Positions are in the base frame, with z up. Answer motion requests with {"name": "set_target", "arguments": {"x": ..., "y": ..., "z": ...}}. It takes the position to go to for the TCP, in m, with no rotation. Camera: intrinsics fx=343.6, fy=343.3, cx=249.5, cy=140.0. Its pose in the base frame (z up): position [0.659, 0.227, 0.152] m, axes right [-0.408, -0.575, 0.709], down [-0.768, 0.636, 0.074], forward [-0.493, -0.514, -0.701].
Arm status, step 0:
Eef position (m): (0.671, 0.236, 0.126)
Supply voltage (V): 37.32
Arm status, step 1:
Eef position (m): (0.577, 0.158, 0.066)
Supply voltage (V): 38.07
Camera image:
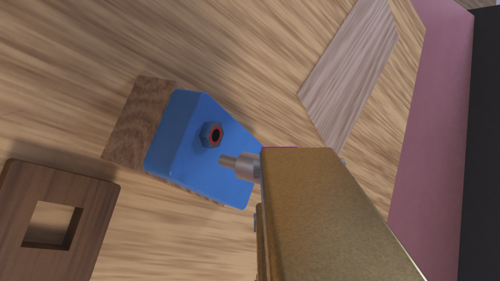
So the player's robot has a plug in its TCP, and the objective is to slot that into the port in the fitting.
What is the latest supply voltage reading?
38.07 V
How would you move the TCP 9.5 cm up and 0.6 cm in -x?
{"name": "set_target", "arguments": {"x": 0.571, "y": 0.158, "z": 0.161}}
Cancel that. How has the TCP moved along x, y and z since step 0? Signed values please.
(-0.094, -0.078, -0.060)
